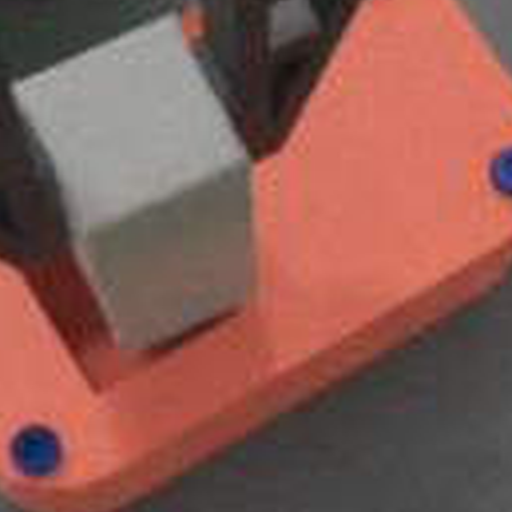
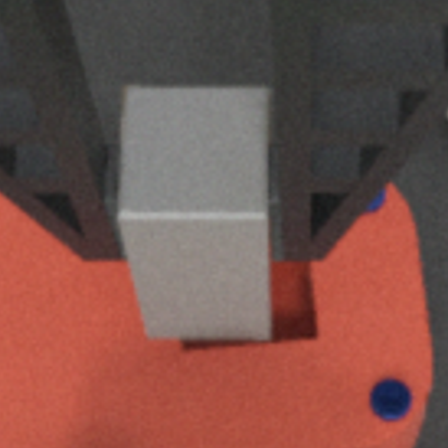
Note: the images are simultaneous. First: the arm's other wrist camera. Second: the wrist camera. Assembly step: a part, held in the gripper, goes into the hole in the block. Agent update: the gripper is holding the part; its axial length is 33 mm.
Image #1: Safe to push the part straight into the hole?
No. Twist the part 6° counterclockwise, as seen from its back end. Move the part 3.8 mm left and 1.6 mm toward the camera. Then guide it straight in.
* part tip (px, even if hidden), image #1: (161, 264)
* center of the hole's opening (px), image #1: (125, 286)
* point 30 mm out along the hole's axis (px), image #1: (100, 163)
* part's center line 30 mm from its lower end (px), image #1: (132, 136)
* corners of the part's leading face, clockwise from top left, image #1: (70, 235), (193, 178), (252, 293), (127, 352)
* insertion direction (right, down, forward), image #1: [-0.02, 0.25, 0.97]
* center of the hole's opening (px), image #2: (244, 282)
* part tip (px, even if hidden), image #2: (210, 284)
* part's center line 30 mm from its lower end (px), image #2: (195, 162)
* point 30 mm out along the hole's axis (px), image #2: (229, 157)
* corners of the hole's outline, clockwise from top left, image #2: (172, 226), (306, 214), (319, 339), (181, 351)
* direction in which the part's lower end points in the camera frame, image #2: [-0.02, 0.29, 0.96]
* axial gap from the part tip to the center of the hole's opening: 0.4 mm
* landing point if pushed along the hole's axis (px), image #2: (210, 285)
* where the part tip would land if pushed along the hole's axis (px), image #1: (161, 265)
